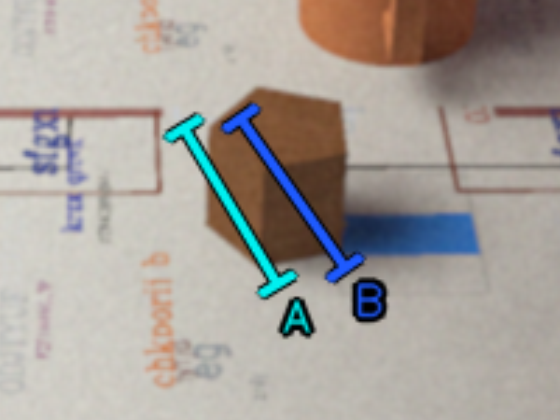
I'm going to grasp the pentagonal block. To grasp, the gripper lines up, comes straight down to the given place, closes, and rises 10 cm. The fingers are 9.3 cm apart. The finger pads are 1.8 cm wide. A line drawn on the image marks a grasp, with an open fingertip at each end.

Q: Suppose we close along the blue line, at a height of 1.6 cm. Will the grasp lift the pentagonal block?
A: Yes.
